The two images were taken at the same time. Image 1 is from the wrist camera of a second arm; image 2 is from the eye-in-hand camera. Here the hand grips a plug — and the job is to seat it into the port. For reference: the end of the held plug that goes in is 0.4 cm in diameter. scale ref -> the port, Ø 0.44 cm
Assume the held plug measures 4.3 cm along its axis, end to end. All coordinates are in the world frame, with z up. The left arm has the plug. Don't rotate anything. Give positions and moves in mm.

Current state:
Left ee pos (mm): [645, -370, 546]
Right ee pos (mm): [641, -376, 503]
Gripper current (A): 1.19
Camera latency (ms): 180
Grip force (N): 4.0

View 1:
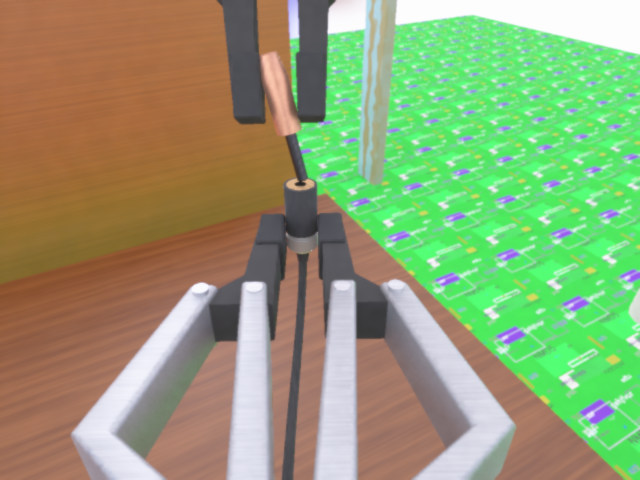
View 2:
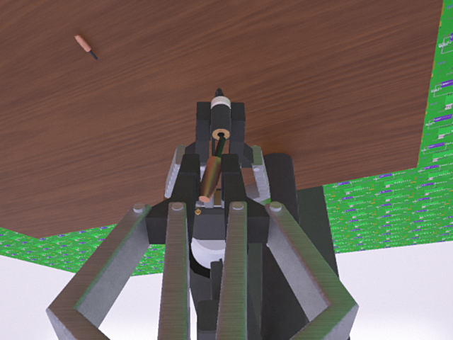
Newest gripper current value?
1.19 A
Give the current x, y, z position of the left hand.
[645, -370, 546]
